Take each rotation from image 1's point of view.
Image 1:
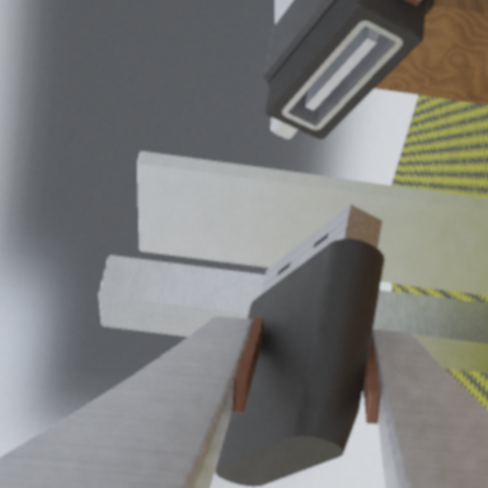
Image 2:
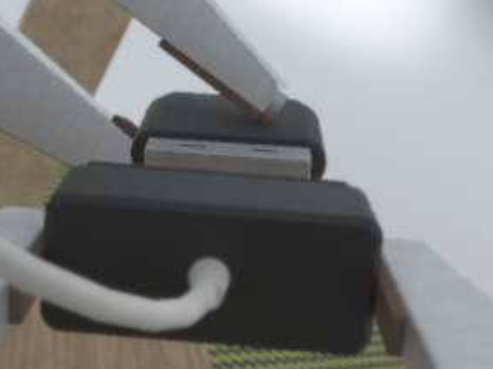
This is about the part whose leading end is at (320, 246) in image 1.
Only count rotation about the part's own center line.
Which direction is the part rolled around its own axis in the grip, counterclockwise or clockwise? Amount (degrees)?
29° clockwise
